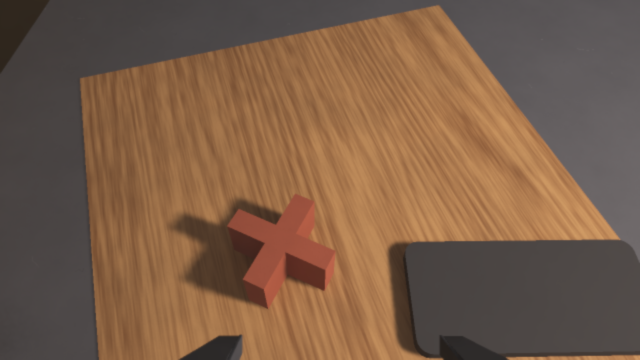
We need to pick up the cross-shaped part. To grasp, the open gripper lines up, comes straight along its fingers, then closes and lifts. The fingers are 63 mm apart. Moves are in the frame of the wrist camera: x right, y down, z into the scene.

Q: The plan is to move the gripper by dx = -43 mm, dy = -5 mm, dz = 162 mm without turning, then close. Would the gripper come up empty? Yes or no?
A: Yes

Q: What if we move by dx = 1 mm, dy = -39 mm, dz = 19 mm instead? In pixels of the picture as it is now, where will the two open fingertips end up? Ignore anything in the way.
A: [253, 216] and [428, 217]

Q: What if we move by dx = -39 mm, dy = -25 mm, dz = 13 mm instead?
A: [135, 260] and [317, 261]

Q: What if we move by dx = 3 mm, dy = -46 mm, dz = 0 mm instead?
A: [253, 199] and [450, 200]

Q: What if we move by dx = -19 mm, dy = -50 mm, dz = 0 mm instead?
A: [181, 187] and [378, 188]

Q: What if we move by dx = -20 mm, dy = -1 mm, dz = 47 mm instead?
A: [213, 304] and [363, 304]
